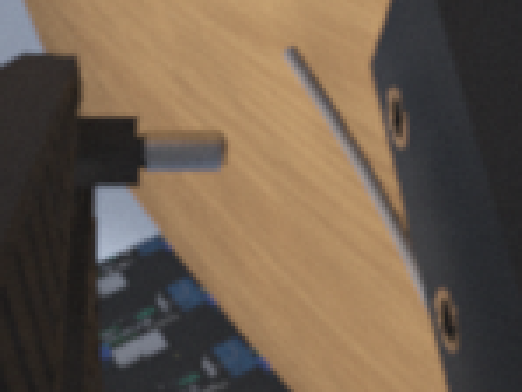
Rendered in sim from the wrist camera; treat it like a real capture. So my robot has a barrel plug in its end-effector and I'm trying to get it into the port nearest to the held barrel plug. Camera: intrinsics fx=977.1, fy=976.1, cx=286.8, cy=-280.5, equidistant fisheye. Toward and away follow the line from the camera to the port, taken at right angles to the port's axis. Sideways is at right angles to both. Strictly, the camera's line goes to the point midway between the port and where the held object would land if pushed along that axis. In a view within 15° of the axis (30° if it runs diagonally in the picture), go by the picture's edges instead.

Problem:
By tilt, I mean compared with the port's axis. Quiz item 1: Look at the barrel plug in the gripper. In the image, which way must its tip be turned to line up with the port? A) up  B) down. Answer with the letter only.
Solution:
A
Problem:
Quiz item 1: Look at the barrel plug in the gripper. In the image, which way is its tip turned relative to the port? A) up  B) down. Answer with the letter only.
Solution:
B
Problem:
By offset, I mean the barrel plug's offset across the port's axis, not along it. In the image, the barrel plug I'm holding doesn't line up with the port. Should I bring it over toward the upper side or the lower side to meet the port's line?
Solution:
upper
